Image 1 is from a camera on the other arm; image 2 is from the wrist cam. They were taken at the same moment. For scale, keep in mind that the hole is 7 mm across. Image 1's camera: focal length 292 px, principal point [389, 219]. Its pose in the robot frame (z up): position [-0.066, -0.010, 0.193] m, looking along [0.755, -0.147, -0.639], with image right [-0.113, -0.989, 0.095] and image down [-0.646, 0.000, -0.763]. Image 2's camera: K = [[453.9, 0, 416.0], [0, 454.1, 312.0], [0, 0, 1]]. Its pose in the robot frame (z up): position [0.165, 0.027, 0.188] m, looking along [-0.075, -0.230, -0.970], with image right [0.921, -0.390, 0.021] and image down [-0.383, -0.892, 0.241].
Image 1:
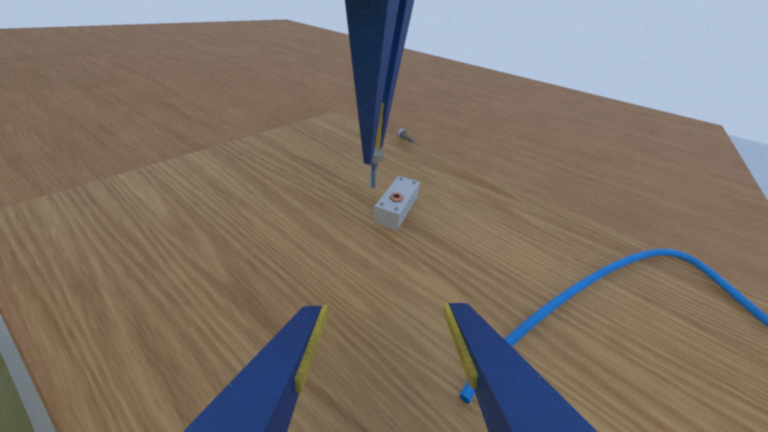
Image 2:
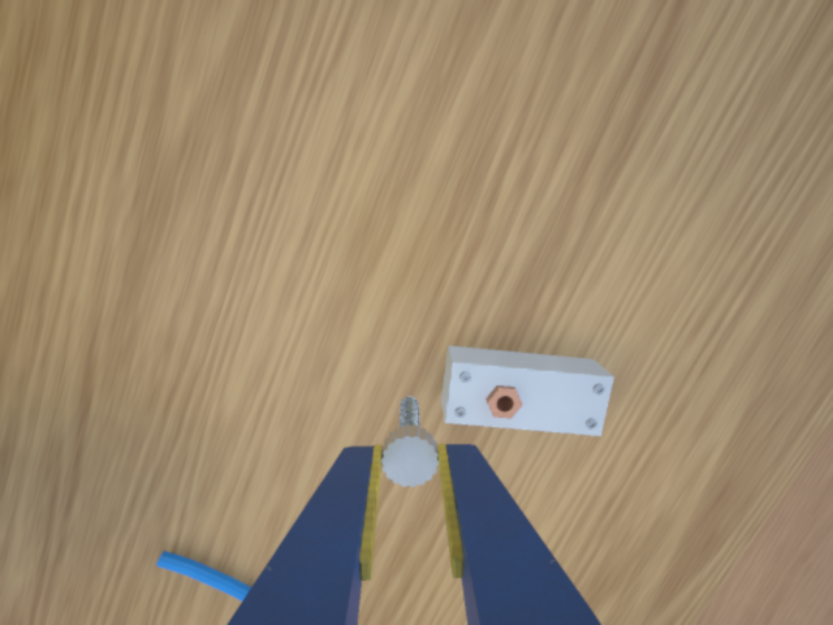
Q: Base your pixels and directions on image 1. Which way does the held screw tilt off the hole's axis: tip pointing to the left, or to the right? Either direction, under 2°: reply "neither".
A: neither

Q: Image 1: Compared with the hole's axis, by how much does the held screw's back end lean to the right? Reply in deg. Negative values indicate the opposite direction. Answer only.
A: 0

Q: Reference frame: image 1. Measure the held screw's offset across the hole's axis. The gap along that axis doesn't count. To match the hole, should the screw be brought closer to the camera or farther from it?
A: Farther

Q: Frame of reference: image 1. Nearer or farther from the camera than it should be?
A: nearer
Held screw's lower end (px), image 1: [372, 186]
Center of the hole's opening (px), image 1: [396, 196]
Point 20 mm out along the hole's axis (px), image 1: [398, 179]
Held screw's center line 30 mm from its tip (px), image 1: [374, 155]
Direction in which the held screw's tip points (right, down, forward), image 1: [-0.10, 0.76, 0.64]
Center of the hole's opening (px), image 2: [505, 403]
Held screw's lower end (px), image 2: [409, 404]
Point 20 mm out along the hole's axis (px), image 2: [517, 428]
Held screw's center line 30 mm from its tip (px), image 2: [410, 455]
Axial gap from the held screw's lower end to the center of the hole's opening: 30.2 mm
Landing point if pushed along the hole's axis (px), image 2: [408, 370]
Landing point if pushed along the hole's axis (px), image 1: [370, 214]
